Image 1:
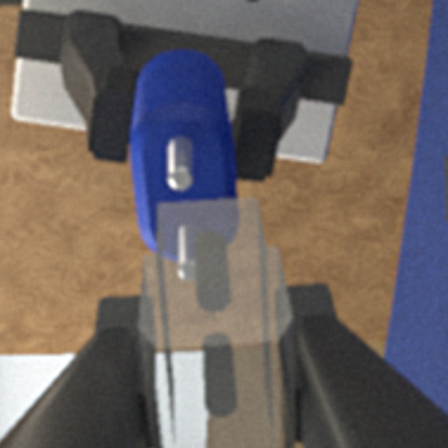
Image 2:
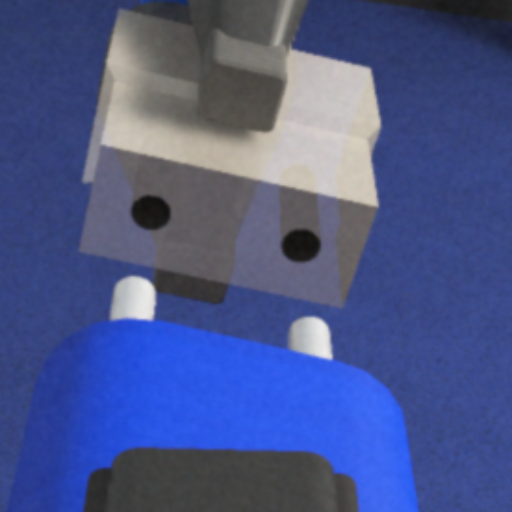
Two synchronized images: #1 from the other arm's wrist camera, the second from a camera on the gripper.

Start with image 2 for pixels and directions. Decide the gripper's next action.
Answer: Shift the grasped charger 4.4 mm away from the viewer. Then push it straight in.

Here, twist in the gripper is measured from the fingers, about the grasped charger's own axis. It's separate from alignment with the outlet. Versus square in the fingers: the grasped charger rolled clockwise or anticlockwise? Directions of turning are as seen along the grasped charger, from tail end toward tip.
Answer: clockwise

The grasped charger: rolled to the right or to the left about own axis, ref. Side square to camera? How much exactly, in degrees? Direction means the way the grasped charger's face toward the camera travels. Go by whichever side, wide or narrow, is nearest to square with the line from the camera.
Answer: 13° right
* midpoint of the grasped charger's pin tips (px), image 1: (185, 226)
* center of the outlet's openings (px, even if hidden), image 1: (213, 296)
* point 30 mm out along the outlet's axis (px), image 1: (208, 217)
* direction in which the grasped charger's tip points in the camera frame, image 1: [0.03, 0.27, -0.96]
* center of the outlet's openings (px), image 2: (226, 229)
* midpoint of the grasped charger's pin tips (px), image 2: (222, 311)
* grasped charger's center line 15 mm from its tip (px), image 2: (220, 398)
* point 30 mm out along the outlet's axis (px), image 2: (221, 374)
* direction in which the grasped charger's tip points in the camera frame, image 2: [0.01, -0.57, 0.82]
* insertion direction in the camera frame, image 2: [0.01, -0.57, 0.82]
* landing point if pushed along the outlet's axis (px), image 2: (226, 198)
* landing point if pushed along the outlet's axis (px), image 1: (187, 292)

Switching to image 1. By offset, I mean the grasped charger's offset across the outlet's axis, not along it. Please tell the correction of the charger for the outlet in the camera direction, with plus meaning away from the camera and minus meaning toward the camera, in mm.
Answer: +0.9 mm

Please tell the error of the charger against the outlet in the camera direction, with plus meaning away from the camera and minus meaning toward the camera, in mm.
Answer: -0.9 mm
